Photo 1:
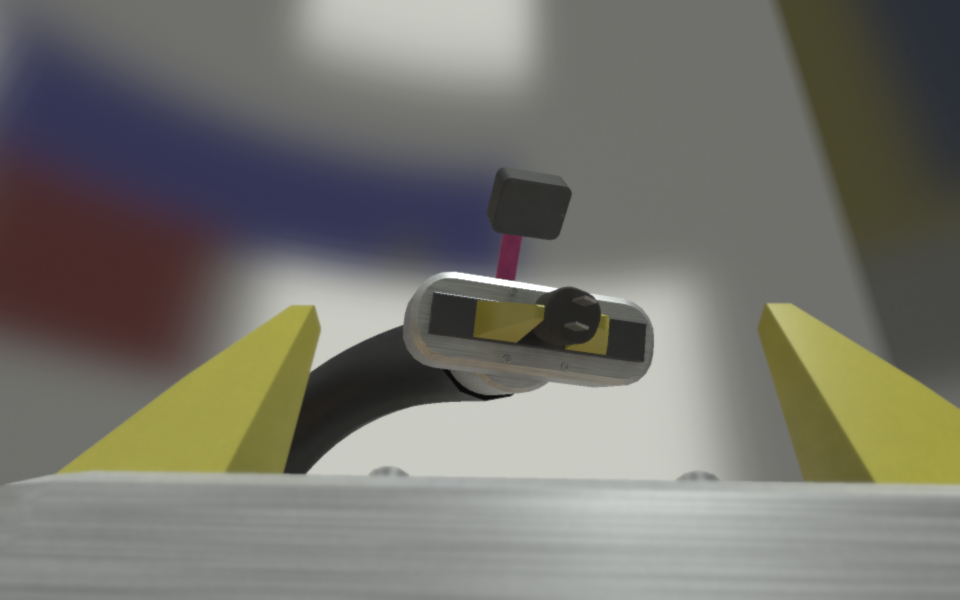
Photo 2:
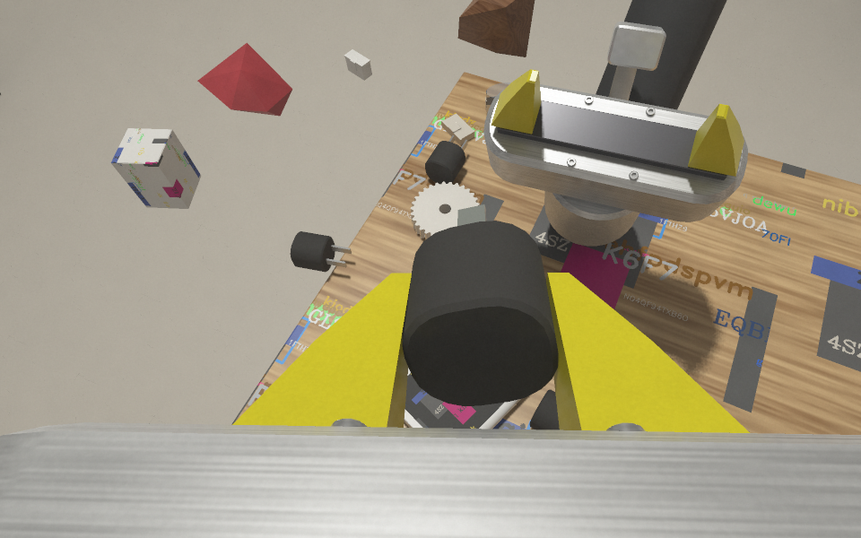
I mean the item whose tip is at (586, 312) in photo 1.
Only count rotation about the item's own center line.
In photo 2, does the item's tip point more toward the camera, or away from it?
Away
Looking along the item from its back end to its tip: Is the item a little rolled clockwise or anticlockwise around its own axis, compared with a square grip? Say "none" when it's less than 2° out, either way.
Anticlockwise
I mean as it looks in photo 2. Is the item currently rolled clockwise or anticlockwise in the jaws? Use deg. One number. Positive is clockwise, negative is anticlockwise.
-12.8
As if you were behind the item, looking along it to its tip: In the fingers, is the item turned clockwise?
No
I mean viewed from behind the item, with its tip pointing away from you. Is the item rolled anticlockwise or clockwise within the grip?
Anticlockwise
